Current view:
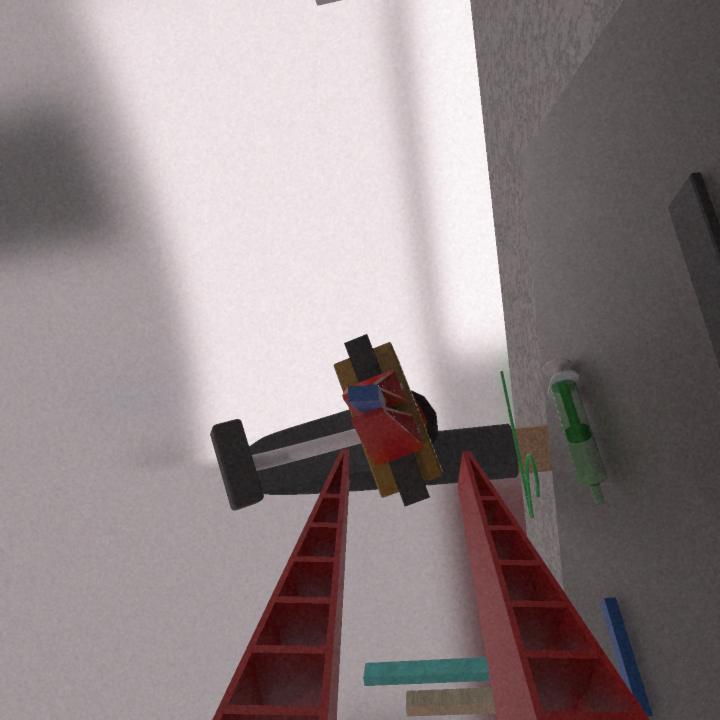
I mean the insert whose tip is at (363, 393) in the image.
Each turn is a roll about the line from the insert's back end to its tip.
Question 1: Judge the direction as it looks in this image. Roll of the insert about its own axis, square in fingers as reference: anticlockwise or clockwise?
Clockwise

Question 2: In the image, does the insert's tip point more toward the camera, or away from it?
Toward
